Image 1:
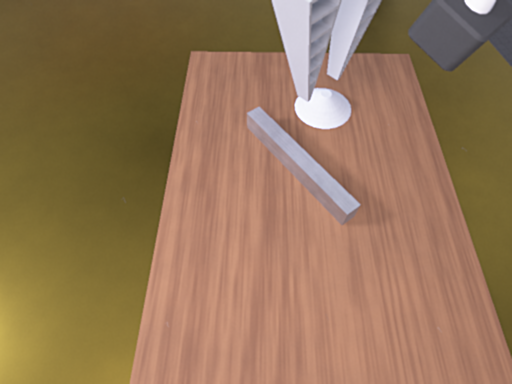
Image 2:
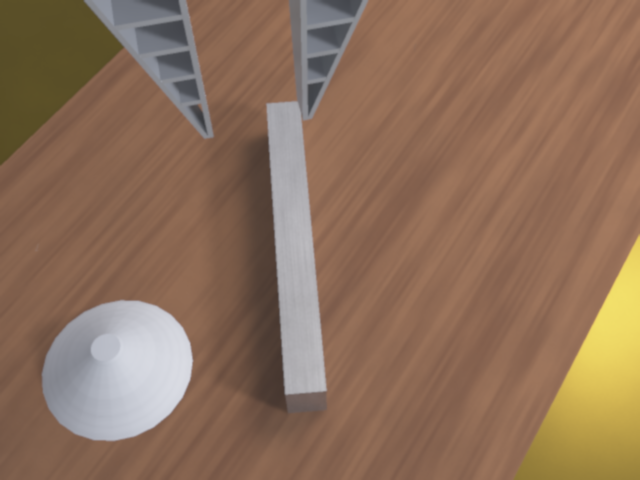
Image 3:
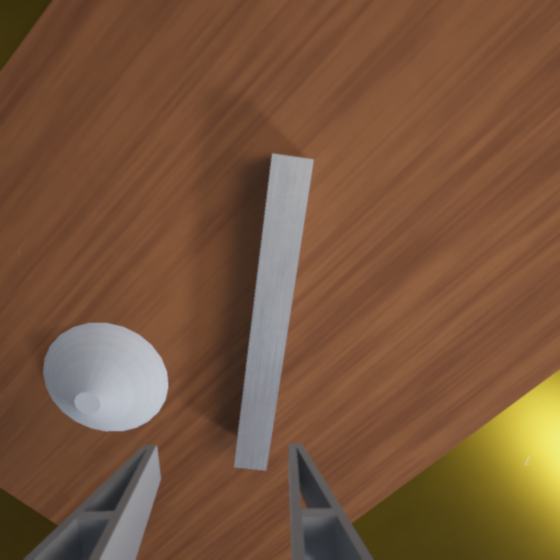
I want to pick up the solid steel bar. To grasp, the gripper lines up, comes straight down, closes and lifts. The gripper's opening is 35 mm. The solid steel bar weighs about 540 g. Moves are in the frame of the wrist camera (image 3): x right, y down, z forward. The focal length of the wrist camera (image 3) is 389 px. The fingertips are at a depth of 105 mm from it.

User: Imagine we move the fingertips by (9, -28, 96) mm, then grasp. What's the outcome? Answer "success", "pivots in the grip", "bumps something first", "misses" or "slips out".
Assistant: success

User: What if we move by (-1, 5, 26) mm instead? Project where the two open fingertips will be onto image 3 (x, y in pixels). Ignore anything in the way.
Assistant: (179, 442) and (283, 441)

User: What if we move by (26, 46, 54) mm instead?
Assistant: (263, 513) and (349, 512)
